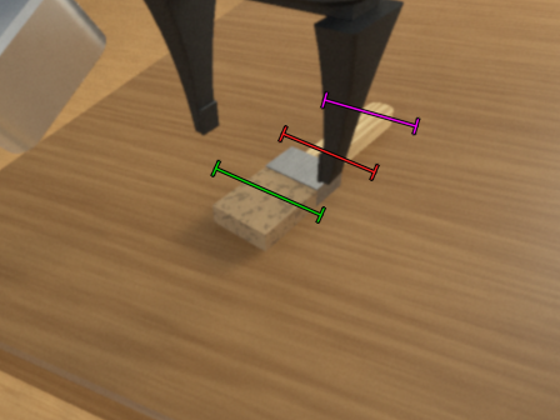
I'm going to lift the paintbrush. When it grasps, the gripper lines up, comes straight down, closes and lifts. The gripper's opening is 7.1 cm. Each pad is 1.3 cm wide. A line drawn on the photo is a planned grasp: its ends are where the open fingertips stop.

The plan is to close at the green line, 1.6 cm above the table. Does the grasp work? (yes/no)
no
